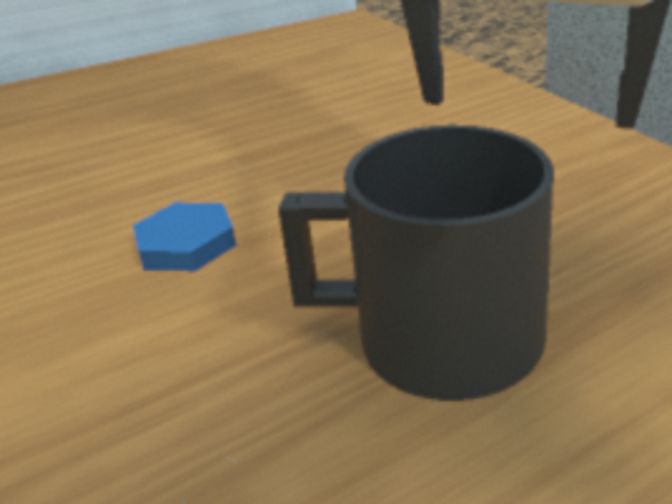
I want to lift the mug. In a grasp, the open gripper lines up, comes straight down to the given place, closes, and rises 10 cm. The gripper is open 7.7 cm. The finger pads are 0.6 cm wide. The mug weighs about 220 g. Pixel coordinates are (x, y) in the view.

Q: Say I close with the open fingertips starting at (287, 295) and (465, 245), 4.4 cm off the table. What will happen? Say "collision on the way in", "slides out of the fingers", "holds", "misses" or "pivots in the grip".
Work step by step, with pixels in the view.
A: Way in: clear.
The fingers overlap it by 4.0 cm from their tips.
Width at the pads: 0.3 cm
Once gripped, the pads press on it head-on.
Weight: about 220 g
Center of mass: (438, 269), 3.4 cm horizontally from the middle of where it's gripped
The pads can hold that.
Answer: holds
